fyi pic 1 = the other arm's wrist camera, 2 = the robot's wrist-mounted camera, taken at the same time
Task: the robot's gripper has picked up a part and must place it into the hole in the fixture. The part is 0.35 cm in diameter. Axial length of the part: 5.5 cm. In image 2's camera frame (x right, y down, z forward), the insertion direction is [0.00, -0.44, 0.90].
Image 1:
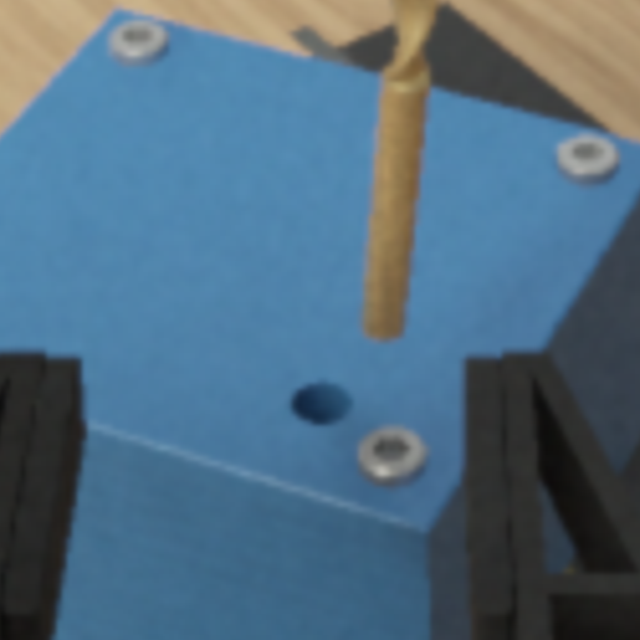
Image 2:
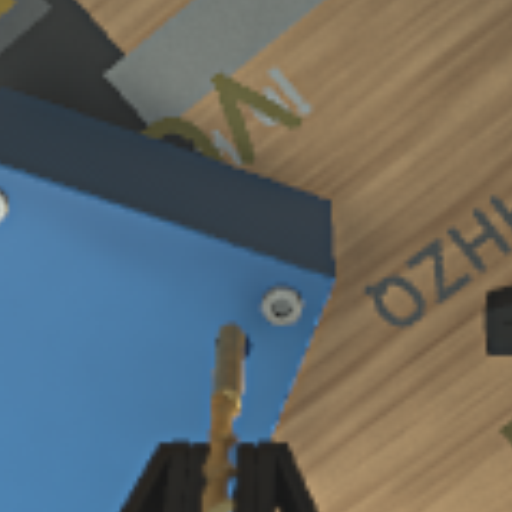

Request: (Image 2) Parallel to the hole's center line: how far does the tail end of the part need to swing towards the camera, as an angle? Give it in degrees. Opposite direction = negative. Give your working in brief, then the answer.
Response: If it were straight, the part would be seen about 23° from end-on
It's seen about 18° from end-on
Its tail end leans 23 - 18 = 5° nearer to the camera, so its leading end points further from the camera
Answer: -5
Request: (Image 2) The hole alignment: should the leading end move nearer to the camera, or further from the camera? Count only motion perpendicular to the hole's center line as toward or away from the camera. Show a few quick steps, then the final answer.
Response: Image 2: leading end at [230, 335], hole at [232, 346]
Image 1: leading end at [382, 329], hole at [321, 403]
Let g be the gap along the axis, d the offset away from image 2's camera, and s the offset to the right in image 2
s ≈ -0.3 mm
In image 2 it looks -1.4 mm out along the axis: 0.4 g + 0.91 d = -1.4
In image 1 it looks 5.4 mm out along the axis: 0.74 g + 0.15 d - 0.66 s = 5.4
Solving: g = 8.1 mm, d = -5.1 mm
Answer: Further
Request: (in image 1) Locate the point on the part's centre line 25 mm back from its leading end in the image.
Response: [406, 71]
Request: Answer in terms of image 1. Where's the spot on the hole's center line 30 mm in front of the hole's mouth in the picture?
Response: [306, 98]
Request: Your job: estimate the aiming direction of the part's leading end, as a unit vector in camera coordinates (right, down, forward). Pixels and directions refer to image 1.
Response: [-0.07, 0.74, 0.67]
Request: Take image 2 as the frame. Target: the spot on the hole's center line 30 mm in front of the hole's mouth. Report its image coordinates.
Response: [224, 450]
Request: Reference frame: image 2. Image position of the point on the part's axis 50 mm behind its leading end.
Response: [220, 492]
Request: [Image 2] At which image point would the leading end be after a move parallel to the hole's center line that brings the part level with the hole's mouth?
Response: [232, 310]
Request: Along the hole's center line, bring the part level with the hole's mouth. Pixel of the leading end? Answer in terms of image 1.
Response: [384, 406]
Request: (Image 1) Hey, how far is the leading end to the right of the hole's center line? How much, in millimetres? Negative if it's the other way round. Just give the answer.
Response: +5.0
